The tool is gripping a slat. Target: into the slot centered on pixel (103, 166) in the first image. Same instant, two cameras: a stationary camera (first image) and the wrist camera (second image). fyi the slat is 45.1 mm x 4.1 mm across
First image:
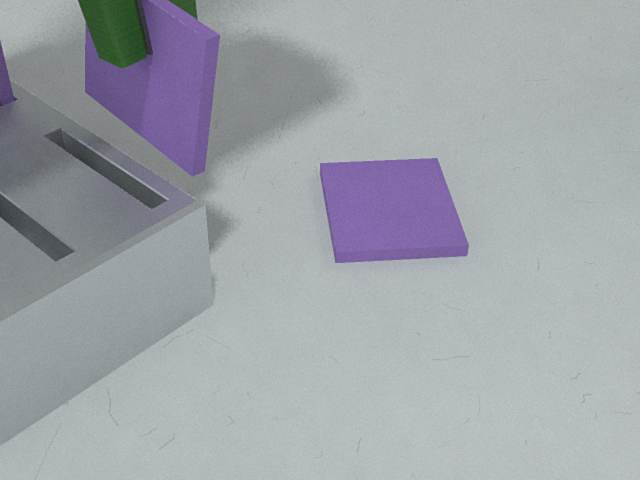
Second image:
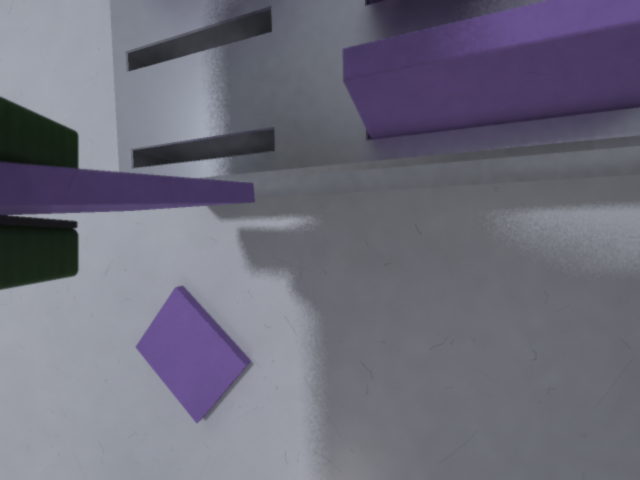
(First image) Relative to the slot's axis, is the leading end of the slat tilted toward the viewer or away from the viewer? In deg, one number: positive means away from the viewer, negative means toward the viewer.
4
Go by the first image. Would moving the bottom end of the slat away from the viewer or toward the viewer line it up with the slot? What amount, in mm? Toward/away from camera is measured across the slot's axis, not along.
7 mm toward
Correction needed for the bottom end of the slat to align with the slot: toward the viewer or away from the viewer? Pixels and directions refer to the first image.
Toward
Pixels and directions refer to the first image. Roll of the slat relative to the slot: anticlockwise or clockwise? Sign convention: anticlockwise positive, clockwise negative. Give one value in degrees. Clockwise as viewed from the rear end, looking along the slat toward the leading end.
0
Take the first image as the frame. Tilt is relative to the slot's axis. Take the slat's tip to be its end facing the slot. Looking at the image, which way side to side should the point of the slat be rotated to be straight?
Right
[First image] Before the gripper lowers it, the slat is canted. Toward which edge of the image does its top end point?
Right
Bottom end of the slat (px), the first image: [142, 131]
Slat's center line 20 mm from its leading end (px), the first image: [146, 65]
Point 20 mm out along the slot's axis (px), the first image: [92, 98]
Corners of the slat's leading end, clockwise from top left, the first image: [85, 93], [97, 88], [204, 171], [192, 177]
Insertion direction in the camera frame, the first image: [-0.02, 0.77, 0.64]
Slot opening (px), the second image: [195, 150]
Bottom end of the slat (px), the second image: [183, 199]
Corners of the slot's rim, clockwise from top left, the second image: [131, 149], [273, 128], [273, 150], [132, 167]
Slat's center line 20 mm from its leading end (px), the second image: [90, 198]
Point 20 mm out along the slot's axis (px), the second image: [120, 122]
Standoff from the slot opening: 5 mm
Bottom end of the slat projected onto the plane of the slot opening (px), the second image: [197, 200]
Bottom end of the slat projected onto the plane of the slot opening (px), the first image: [144, 146]
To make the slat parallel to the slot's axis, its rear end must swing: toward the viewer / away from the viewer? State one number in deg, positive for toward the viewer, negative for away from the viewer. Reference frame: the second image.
6
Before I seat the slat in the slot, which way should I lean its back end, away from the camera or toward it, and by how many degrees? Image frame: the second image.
Toward the camera, by 6 degrees.
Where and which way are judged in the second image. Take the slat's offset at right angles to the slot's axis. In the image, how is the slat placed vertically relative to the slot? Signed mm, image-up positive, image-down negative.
-13 mm
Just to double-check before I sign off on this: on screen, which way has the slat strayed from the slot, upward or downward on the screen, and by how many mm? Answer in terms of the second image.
Downward, 13 mm
